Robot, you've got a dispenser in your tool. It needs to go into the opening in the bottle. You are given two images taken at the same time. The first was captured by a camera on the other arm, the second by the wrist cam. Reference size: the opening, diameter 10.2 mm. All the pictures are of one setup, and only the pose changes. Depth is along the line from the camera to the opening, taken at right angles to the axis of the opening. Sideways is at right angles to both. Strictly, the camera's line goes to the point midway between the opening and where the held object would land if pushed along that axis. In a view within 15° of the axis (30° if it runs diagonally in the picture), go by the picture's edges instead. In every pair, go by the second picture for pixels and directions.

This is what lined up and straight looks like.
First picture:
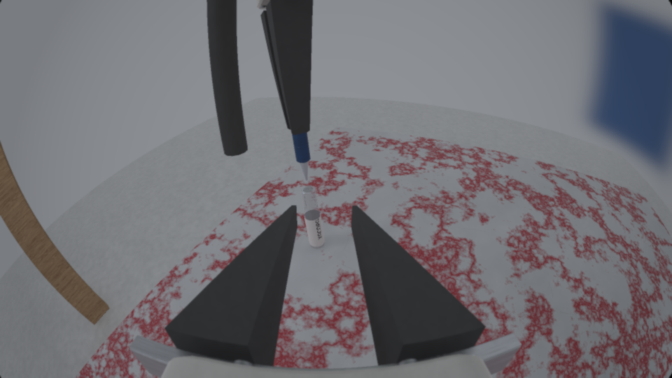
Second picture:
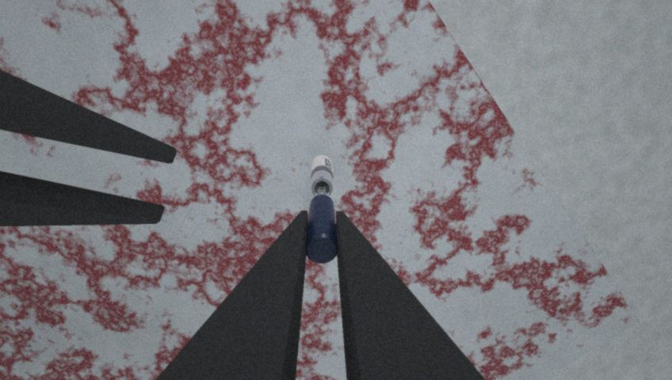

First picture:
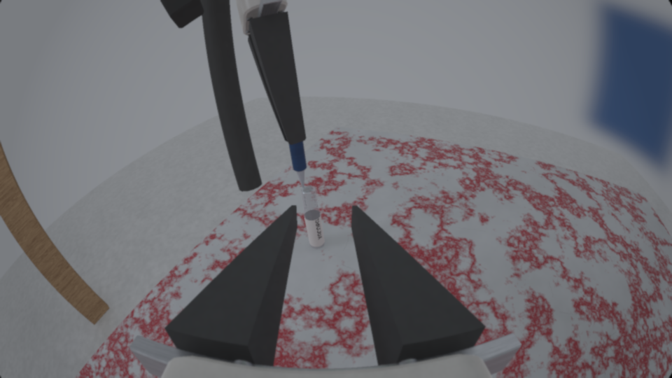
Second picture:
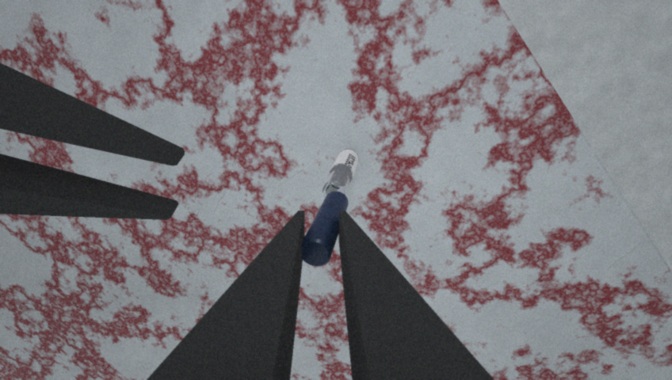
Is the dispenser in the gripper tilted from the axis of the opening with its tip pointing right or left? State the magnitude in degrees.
right, 1°
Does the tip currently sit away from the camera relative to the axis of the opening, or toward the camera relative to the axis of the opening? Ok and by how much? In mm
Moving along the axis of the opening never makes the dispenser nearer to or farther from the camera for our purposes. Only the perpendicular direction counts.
toward, 5 mm
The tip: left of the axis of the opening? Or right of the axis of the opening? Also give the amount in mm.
right, 4 mm
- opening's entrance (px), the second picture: (333, 191)
